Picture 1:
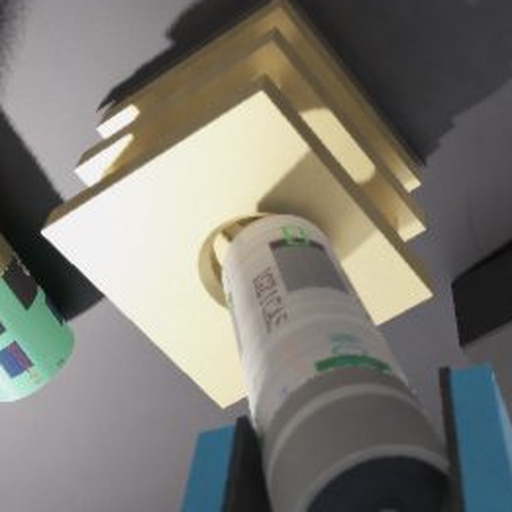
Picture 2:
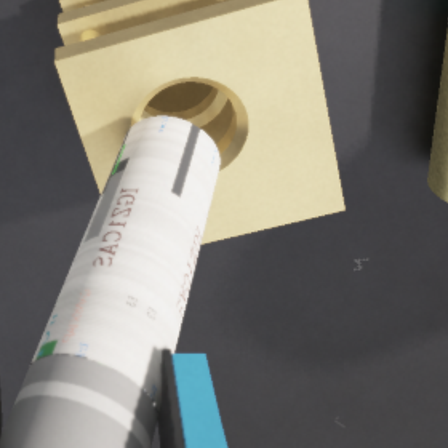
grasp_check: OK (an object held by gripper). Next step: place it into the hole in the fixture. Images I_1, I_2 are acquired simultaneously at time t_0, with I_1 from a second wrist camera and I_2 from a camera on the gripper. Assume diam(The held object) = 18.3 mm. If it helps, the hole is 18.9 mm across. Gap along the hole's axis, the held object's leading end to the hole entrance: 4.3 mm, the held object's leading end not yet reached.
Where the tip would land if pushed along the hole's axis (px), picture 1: [280, 251]

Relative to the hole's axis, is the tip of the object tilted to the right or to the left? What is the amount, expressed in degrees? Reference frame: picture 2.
Right, 21°

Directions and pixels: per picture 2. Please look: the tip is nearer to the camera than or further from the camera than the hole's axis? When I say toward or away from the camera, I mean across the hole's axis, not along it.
Further

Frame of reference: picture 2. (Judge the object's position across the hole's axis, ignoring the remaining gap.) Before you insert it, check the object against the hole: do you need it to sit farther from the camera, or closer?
Closer
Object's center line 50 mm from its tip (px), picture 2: [90, 398]

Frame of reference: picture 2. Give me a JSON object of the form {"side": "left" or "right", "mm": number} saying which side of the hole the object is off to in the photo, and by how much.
{"side": "left", "mm": 4.4}

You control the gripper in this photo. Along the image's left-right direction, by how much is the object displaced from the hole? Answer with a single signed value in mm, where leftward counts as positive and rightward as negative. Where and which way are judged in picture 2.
+4.4 mm
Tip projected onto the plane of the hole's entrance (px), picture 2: [168, 141]
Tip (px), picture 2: [171, 153]
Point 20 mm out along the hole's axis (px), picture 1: [250, 356]
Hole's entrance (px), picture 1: [264, 268]
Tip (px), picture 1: [278, 267]
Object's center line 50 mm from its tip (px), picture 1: [346, 445]
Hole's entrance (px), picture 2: [189, 130]

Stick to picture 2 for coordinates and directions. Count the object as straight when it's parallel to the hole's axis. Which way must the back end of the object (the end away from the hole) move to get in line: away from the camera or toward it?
Toward it
